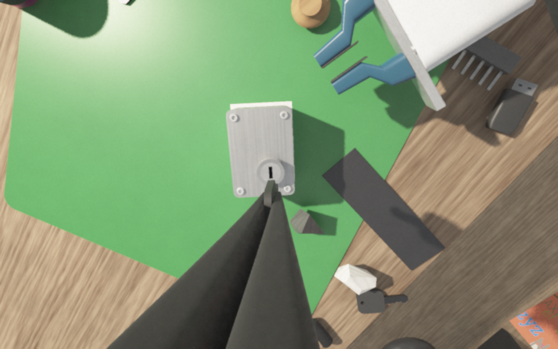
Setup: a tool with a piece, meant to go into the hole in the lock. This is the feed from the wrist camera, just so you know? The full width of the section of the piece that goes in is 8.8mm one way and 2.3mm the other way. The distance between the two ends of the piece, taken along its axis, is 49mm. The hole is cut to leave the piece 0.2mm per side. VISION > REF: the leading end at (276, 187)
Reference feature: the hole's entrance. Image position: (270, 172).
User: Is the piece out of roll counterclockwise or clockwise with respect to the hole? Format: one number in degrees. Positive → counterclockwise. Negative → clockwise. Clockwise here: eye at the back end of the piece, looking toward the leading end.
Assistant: 0
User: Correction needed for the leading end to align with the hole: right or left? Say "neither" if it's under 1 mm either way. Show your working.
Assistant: Leading end at (276, 187), hole at (270, 172)
Gap along the axis ≈ 39.0 mm
Pushed straight in, it lands at (276, 171)
Its miss has a component of 5.5 px right
Scale that way ≈ 1.37 px/mm
Offset = 5.5 / 1.37 = 4.0 mm
Answer: Left
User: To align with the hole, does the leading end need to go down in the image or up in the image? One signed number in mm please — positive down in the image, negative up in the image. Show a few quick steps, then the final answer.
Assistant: Leading end at (276, 187), hole at (270, 172)
Gap along the axis ≈ 39.0 mm
Pushed straight in, it lands at (276, 171)
Its miss has a component of 1.4 px up in the image
Scale that way ≈ 1.33 px/mm
Offset = 1.4 / 1.33 = 1.1 mm
Answer: 1.1
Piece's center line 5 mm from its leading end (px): (275, 190)
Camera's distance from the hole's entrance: 20.8 cm
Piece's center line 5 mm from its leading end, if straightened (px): (276, 190)
